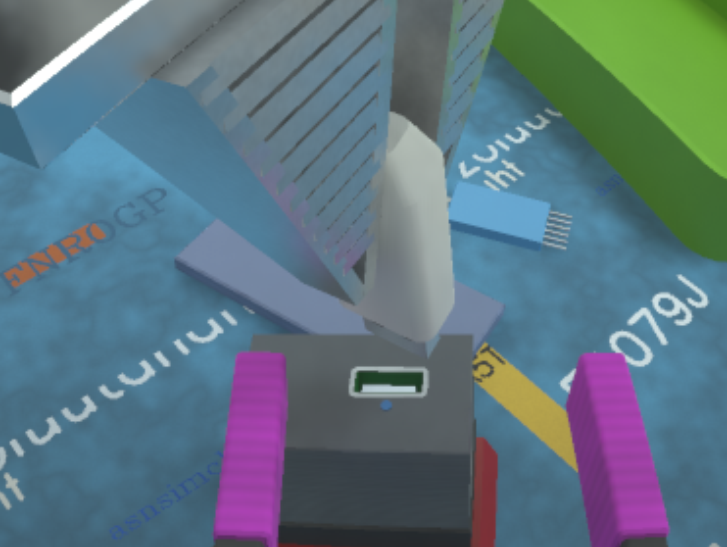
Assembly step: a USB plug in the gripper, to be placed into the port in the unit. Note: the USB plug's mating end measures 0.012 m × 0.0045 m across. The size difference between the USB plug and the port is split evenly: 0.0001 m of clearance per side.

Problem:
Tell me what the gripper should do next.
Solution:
Swing the USB plug's back end 12° further from the camera, pivoting on its leading end. Turn it 28° anticlockwise, as seen from its back end. Shift the USB plug 3.4 mm to the left and 0.7 mm further from the camera. Then guide it straight in.
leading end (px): (402, 334)
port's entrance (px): (388, 382)
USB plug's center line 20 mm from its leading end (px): (391, 273)
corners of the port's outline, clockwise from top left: (356, 371), (423, 371), (422, 393), (353, 392)
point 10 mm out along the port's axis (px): (384, 347)
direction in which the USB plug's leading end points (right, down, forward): [0.28, 0.51, 0.82]
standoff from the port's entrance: 13.8 mm
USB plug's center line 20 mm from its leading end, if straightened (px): (392, 250)
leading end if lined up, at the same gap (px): (382, 333)
